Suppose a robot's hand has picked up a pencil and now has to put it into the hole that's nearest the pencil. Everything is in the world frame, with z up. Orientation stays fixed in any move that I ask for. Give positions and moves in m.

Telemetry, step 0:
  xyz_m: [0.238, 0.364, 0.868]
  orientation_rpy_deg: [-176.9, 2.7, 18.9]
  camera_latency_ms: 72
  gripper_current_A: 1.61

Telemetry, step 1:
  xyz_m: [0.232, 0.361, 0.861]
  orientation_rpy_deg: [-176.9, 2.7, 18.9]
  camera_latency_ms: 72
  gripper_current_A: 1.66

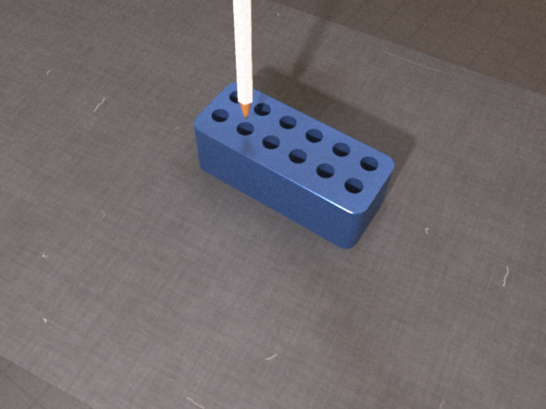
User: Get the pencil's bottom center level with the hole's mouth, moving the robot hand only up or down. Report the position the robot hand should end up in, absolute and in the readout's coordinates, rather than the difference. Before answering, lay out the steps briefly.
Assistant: Now at [0.232, 0.361, 0.861]
Move by [0.000, 0.000, -0.009]
x: 0.232 + 0.000 = 0.232
y: 0.361 + 0.000 = 0.361
z: 0.861 - 0.009 = 0.852
Answer: [0.232, 0.361, 0.852]
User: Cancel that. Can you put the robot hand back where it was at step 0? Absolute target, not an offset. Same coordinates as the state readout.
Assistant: [0.238, 0.364, 0.868]
